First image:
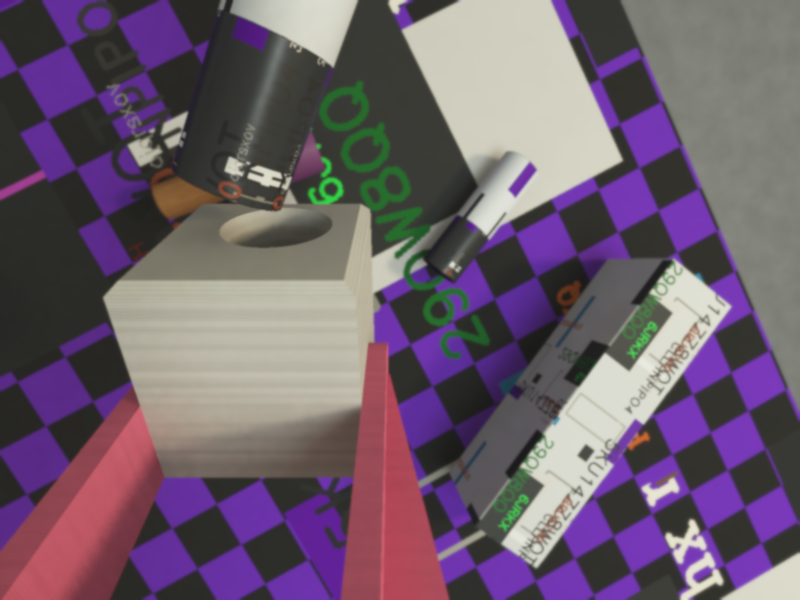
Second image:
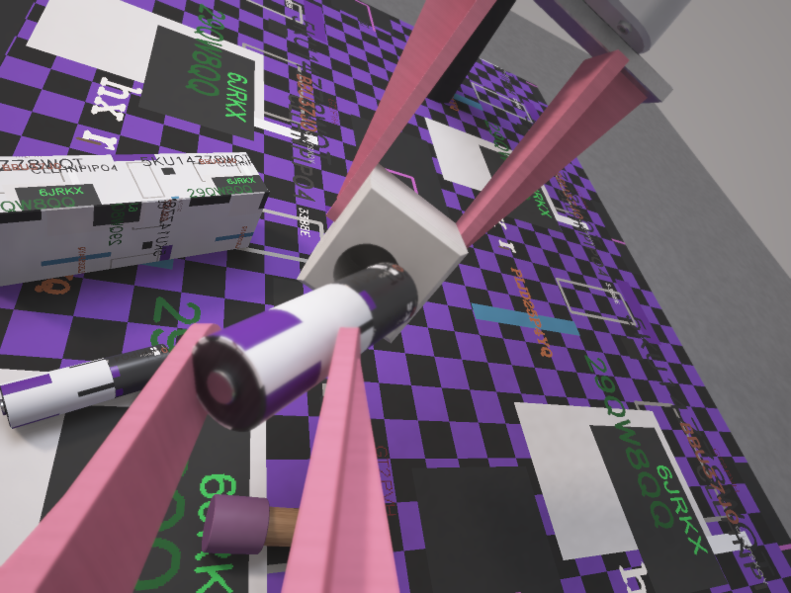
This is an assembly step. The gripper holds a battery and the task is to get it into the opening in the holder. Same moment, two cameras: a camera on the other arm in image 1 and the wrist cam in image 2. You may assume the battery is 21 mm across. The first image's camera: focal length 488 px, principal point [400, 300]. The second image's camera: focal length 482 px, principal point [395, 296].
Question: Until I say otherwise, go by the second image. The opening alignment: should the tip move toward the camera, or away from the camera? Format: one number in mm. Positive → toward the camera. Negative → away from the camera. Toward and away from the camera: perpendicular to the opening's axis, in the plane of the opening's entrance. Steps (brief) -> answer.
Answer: The second image: tip at [389, 293], opening at [367, 276]
The first image: tip at [228, 190], opening at [277, 226]
Let g be the gap along the axis, d the offset away from the second image's camera, and s the offset to the right in the second image
s ≈ 8.0 mm
In the second image it looks 4.1 mm out along the axis: 0.34 g + 0.94 d - 0.07 s = 4.1
In the first image it looks 7.6 mm out along the axis: 0.94 g + 0.33 d - 0.09 s = 7.6
Solving: g = 8.1 mm, d = 2.0 mm
=> 2.0
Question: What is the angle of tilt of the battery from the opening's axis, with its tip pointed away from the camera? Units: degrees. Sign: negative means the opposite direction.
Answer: 1
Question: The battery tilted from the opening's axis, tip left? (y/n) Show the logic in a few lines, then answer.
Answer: Tip at [389, 293]
50 mm back along its center line: [289, 349]
If it were straight, that would be at [383, 375]
The difference has a component of 98.4 px left
At about 4.34 px/mm, that's 98.4 / 4.34 = 22.7 mm
Its rear end leans asin(22.7 / 50) = 27° that way, so its tip points right
=> No
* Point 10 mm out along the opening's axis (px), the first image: [270, 177]
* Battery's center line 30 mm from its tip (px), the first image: [280, 32]
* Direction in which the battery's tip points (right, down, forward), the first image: [-0.40, 0.88, 0.25]
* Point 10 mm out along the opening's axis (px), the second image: [364, 286]
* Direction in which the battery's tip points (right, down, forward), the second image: [0.46, -0.27, 0.85]
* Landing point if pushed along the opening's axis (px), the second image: [389, 284]
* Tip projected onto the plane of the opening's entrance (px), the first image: [235, 229]
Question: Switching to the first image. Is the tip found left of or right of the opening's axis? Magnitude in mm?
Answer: Left, 8.3 mm
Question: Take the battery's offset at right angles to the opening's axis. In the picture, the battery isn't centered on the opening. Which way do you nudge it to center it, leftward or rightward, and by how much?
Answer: Rightward, 8.3 mm
